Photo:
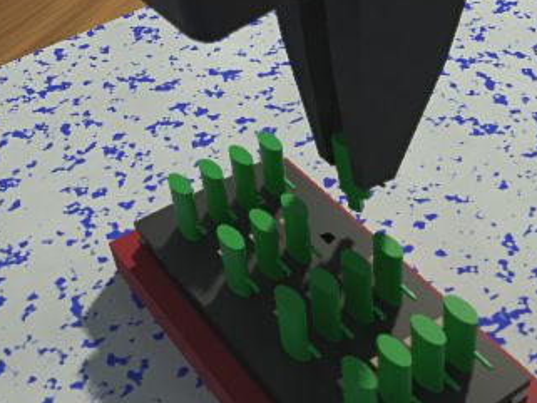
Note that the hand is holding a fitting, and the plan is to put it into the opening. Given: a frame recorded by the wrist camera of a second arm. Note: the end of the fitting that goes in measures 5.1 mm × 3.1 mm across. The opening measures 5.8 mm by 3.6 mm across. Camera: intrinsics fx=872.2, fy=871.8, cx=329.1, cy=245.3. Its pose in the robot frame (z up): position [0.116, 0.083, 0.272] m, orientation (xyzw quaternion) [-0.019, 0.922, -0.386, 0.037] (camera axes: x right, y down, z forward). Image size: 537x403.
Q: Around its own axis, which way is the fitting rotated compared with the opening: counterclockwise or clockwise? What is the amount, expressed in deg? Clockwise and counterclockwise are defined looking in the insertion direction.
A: Unclear from this view: somewhere between 16° clockwise and 19° counterclockwise. A closer look or another angle would help.

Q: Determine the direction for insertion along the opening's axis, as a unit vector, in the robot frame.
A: [0.00, 0.00, -1.00]

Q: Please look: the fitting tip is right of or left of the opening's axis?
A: Right

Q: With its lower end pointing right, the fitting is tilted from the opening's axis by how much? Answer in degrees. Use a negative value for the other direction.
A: 4

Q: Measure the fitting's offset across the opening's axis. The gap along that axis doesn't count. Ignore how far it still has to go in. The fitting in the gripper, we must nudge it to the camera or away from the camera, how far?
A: To the camera, 6.9 mm.

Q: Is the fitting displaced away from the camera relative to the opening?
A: Yes

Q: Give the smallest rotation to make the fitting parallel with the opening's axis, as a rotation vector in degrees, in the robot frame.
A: [1, -4, 0]

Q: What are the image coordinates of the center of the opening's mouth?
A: [328, 237]

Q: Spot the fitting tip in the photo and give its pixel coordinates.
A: [357, 208]

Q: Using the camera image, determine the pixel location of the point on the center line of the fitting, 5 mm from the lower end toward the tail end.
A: [356, 196]

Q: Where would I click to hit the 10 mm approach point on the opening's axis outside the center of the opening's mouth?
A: [326, 214]

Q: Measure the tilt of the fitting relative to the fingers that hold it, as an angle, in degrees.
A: 10

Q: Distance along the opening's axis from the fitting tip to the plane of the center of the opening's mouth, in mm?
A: 5.3 mm

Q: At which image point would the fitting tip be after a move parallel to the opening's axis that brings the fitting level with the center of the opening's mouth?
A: [358, 220]
